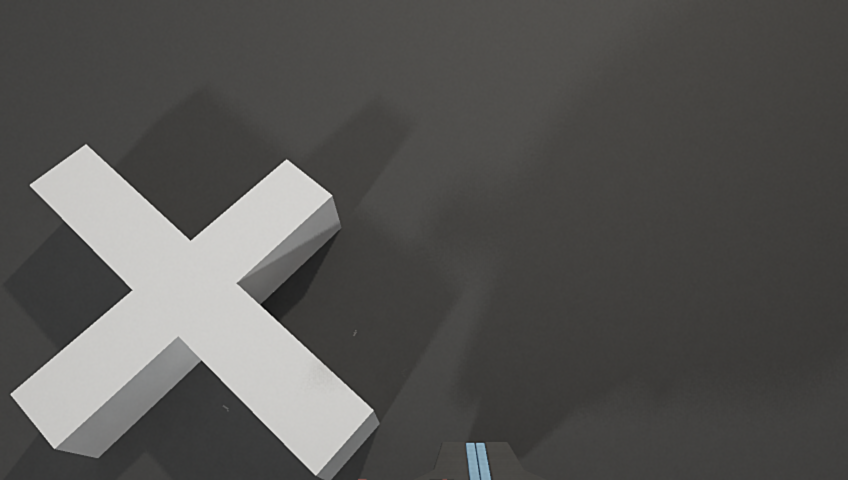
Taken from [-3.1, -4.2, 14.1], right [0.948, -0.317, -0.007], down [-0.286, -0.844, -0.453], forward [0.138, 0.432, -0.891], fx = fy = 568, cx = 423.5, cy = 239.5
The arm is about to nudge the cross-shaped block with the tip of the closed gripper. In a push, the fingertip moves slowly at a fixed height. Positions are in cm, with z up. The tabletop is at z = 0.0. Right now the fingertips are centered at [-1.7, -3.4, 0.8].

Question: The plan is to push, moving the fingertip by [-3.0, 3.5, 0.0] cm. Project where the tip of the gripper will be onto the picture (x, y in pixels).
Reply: [301, 360]

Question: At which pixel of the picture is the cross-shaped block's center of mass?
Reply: [197, 299]

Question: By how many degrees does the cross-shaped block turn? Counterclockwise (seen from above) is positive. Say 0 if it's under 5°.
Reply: 0

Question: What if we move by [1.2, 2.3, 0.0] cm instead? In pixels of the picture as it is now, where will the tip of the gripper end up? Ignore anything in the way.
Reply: [489, 353]

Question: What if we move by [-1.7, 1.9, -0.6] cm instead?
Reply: [375, 412]

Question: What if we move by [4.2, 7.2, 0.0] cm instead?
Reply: [524, 159]

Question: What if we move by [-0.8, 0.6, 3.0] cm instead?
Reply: [433, 430]

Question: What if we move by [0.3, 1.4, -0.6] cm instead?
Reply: [466, 407]
